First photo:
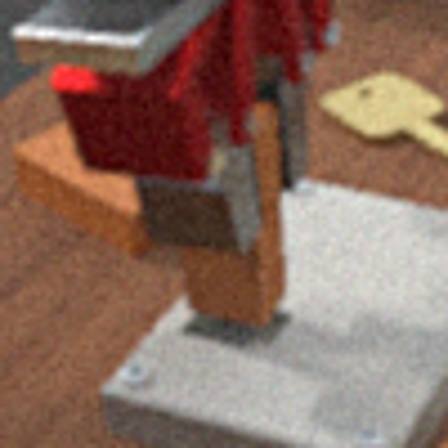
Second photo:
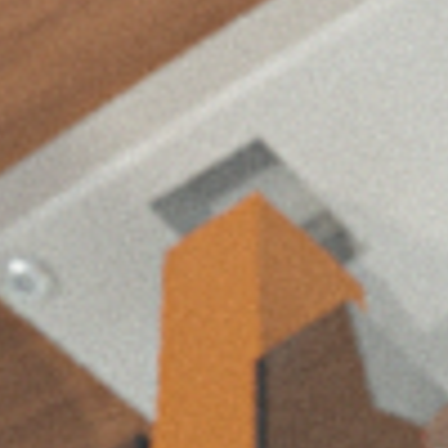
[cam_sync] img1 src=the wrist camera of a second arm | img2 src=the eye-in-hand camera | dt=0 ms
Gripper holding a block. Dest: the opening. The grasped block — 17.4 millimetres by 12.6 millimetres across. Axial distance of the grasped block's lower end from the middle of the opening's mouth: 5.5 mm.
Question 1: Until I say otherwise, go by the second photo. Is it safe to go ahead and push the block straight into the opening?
Not yet. Turn the block 3° clockwise, as seen from its tail end. Then push it straight in.
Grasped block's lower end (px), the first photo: (238, 303)
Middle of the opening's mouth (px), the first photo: (236, 323)
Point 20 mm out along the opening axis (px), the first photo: (229, 245)
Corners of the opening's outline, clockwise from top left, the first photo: (211, 293), (294, 314), (263, 355), (178, 332)
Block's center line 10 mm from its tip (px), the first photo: (234, 264)
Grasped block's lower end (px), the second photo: (265, 266)
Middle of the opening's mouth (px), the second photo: (260, 227)
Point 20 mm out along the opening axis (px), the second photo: (262, 364)
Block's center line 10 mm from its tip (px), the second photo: (266, 335)
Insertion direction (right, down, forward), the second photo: [-0.01, -0.72, 0.69]
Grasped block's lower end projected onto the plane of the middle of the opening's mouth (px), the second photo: (264, 231)
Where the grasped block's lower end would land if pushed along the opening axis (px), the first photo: (239, 324)
